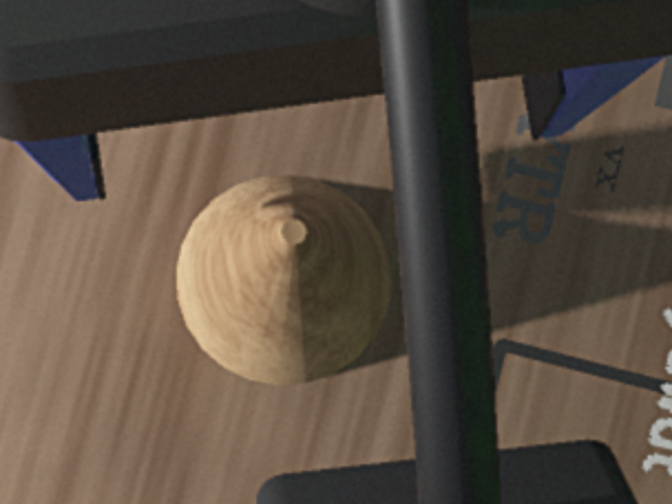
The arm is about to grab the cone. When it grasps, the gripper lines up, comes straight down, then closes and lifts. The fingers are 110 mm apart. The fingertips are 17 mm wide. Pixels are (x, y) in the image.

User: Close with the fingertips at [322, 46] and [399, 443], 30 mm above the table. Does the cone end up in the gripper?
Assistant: No.
